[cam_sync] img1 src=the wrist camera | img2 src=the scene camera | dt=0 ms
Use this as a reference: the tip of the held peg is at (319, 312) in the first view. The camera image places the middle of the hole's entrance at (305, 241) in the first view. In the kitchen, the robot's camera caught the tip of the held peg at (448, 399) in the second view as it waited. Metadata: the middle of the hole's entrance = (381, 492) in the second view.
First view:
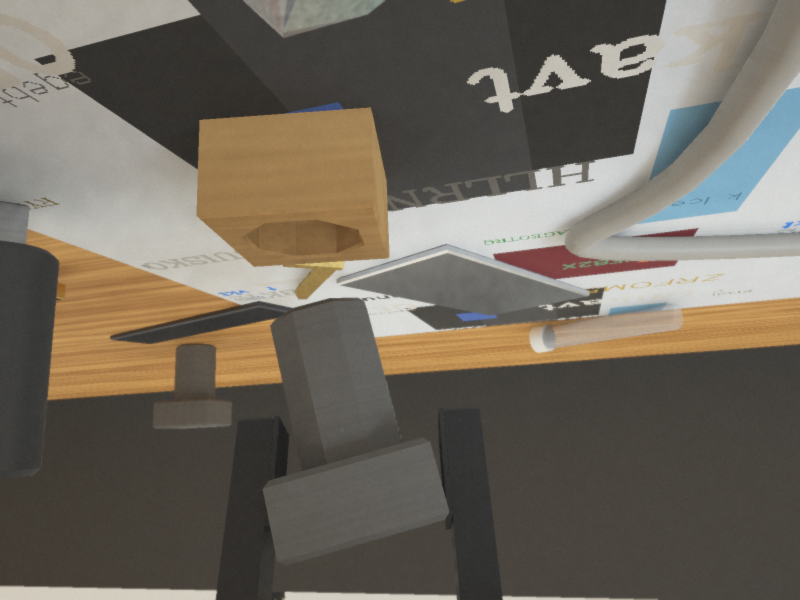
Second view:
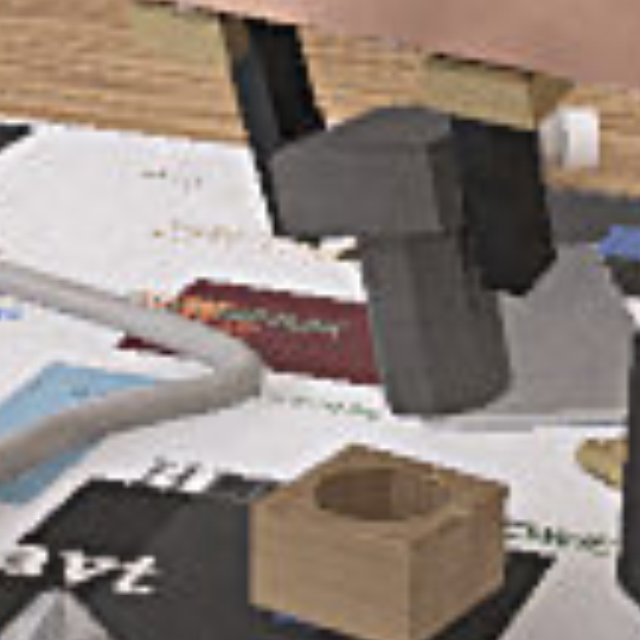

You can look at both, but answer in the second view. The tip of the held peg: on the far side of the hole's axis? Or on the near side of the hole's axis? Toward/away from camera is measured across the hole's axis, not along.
Far side
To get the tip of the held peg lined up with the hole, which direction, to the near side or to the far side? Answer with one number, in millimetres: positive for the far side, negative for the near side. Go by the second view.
-14
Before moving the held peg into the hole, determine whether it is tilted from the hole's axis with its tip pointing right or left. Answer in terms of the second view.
Right
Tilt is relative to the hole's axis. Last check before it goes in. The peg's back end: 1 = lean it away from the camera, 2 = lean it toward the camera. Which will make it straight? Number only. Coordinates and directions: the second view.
2
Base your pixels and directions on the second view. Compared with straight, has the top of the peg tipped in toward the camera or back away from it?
It has tipped 6 degrees back away from the camera.
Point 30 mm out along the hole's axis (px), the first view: (306, 420)
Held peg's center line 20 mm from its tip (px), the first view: (343, 412)
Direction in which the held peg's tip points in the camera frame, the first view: [-0.26, -0.94, 0.24]
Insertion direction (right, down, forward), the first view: [-0.05, -0.97, 0.22]
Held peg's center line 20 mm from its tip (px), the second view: (426, 268)
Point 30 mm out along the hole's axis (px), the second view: (385, 295)
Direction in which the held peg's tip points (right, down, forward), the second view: [0.18, 0.94, 0.30]
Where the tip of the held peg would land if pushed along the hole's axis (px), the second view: (446, 456)
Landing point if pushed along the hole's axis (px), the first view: (318, 268)
